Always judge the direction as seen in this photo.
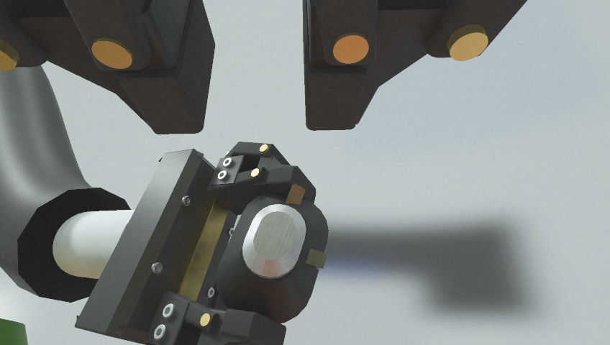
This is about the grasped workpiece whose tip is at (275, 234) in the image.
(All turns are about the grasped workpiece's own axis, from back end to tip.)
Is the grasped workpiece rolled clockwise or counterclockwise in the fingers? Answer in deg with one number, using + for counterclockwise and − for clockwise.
-5.7
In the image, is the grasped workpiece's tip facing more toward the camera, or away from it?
Toward
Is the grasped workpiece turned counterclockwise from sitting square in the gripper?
No
